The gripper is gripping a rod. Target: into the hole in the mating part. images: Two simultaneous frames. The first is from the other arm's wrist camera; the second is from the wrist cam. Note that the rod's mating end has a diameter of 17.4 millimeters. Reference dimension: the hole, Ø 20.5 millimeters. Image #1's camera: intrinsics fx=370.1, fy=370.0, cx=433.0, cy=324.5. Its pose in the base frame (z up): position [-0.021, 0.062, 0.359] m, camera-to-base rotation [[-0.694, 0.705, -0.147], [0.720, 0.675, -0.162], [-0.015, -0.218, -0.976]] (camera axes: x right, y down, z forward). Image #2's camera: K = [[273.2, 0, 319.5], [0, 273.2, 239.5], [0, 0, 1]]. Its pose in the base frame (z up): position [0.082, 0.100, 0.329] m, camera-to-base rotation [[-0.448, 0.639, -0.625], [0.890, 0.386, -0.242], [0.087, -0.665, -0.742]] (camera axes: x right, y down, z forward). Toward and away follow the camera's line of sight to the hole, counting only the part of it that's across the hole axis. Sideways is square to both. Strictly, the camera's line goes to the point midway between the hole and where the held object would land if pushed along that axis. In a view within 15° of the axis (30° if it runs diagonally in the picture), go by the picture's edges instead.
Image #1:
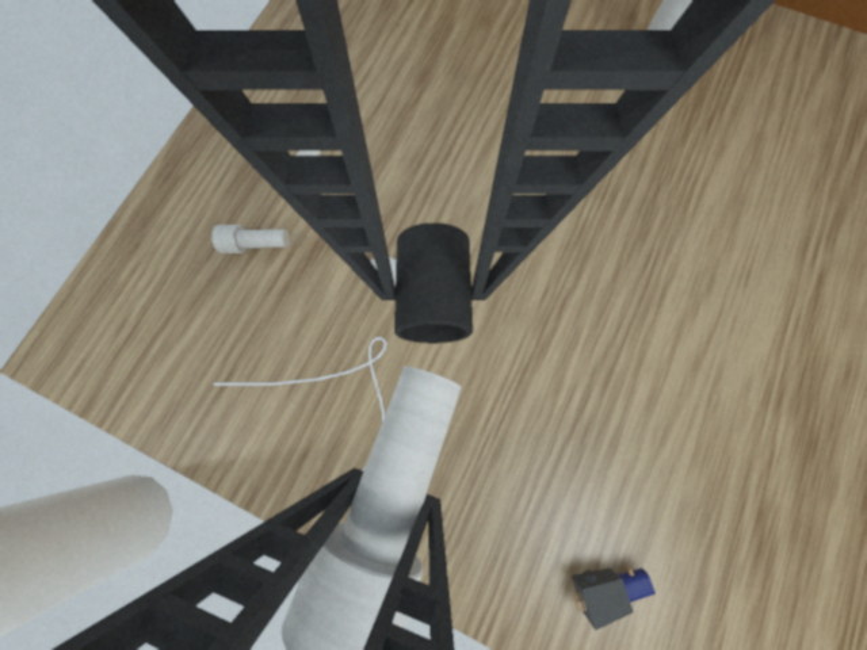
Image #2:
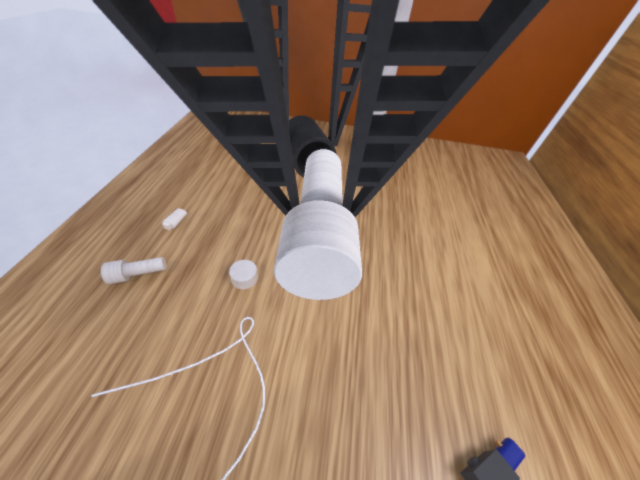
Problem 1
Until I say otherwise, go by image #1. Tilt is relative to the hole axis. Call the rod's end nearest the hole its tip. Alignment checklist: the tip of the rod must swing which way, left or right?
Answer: left
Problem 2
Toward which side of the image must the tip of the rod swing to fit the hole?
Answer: Left
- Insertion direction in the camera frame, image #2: [-0.31, -0.67, 0.67]
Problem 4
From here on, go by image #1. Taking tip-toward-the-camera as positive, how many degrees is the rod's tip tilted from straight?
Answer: 2 degrees
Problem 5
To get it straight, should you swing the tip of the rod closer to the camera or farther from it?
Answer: farther
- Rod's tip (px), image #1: (432, 377)
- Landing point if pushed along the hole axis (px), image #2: (315, 153)
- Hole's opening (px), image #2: (315, 159)
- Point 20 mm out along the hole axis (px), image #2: (327, 179)
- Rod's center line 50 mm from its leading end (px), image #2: (319, 237)
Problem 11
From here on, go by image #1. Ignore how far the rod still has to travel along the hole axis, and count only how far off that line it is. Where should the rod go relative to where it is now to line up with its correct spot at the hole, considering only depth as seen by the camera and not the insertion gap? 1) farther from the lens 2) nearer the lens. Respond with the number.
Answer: 1
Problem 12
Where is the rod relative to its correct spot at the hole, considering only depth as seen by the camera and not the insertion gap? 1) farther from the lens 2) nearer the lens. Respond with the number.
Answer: 2
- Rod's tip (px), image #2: (323, 165)
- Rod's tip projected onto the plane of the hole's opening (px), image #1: (432, 330)
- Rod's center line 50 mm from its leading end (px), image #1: (365, 564)
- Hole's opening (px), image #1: (433, 334)
